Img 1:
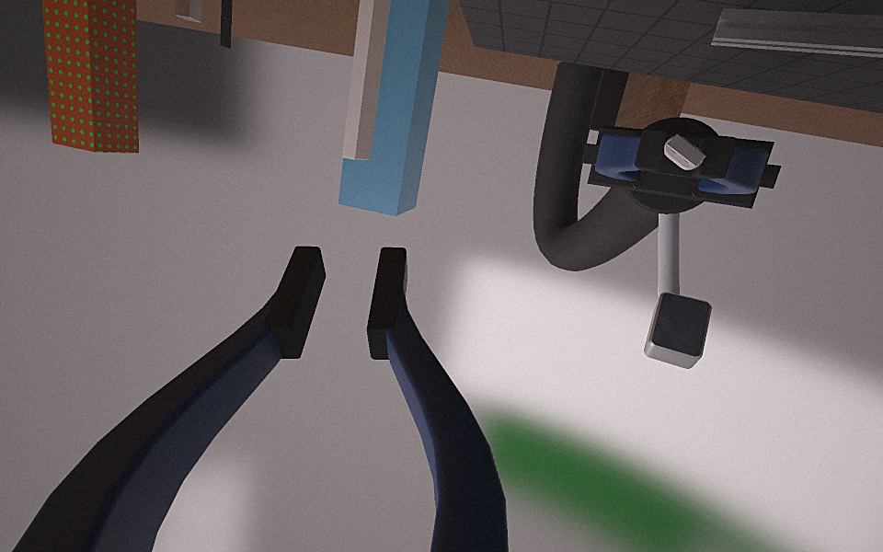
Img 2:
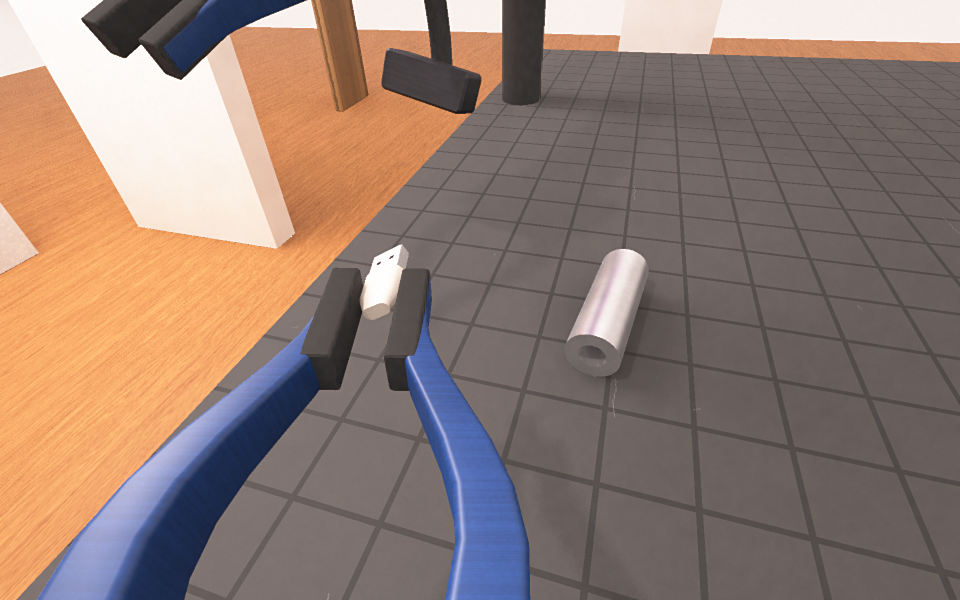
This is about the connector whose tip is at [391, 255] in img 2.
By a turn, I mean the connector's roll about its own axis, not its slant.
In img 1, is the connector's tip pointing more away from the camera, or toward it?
Toward
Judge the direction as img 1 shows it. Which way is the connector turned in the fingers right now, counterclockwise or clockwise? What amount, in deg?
Clockwise, 30 degrees
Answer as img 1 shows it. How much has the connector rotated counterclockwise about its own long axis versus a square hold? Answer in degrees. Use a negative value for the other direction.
-30
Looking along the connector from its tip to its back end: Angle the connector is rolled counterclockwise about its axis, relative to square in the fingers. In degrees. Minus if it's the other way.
-30
